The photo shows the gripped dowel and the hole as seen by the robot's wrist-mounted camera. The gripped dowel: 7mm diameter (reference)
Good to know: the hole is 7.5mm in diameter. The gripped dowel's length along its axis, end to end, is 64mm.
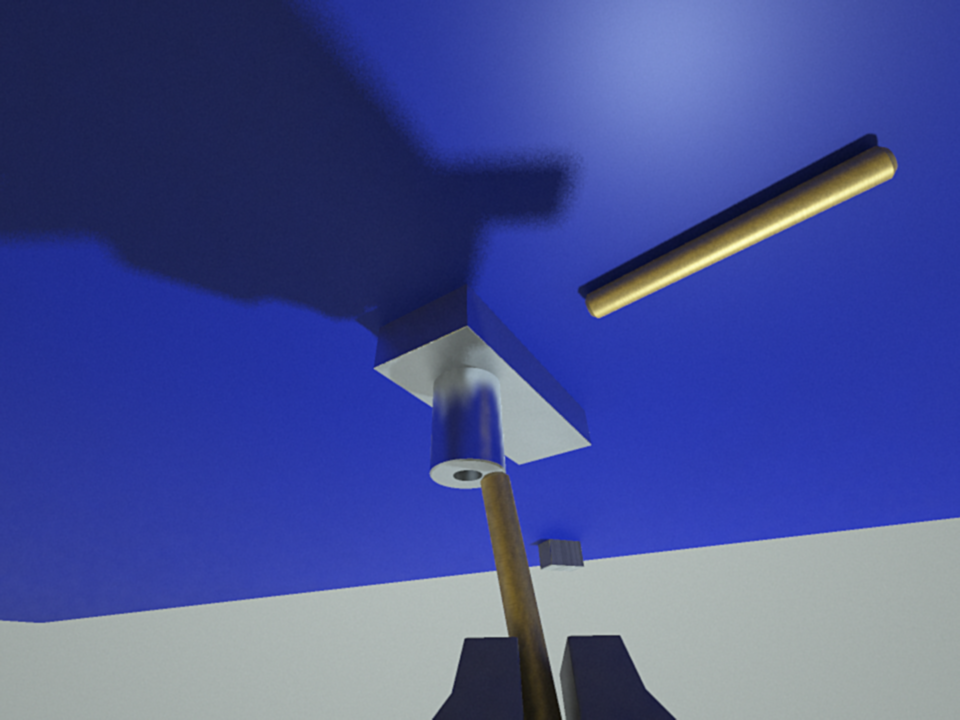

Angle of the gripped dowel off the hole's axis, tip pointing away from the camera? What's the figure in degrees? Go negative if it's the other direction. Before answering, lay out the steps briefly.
If it were straight, the gripped dowel would be seen about 69° from end-on
It's seen about 75° from end-on
Its back end leans 75 - 69 = 6° further from the camera, so its tip points nearer to the camera
=> -6
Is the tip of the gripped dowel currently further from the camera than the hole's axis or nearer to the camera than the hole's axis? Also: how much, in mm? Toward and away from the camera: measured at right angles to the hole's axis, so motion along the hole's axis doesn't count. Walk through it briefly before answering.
Tip at (493, 474), hole at (467, 475)
Gap along the axis ≈ 2.0 mm
Pushed straight in, it lands at (493, 466)
Its miss has a component of 8.0 px nearer to the camera
Scale that way ≈ 1.56 px/mm
Offset = 8.0 / 1.56 = 5.1 mm
=> 5.1 mm nearer
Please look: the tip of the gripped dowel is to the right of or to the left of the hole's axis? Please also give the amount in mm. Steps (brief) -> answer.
Tip at (493, 474), hole at (467, 475)
Gap along the axis ≈ 2.0 mm
Pushed straight in, it lands at (493, 466)
Its miss has a component of 25.8 px to the right
Scale that way ≈ 4.07 px/mm
Offset = 25.8 / 4.07 = 6.3 mm
=> 6.3 mm right
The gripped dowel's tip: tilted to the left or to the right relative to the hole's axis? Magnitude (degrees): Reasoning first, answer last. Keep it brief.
Tip at (493, 474)
30 mm back along its center line: (522, 619)
If it were straight, that would be at (501, 621)
The difference has a component of 22.7 px to the right
At about 5.0 px/mm, that's 22.7 / 5.0 = 4.5 mm
Its back end leans asin(4.5 / 30) = 9° that way, so its tip points to the left
=> 9° left
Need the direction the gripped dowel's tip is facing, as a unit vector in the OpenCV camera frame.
[-0.18, -0.85, 0.49]
